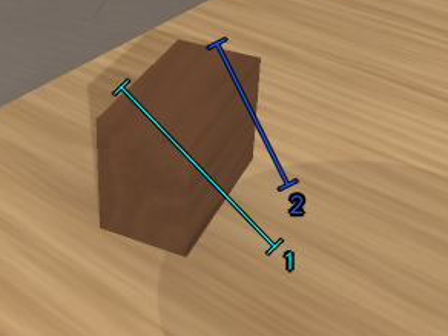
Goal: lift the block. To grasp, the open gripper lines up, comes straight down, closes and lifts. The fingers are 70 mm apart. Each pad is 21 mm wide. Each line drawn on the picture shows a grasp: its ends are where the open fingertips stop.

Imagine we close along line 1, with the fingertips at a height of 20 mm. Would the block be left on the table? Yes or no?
No
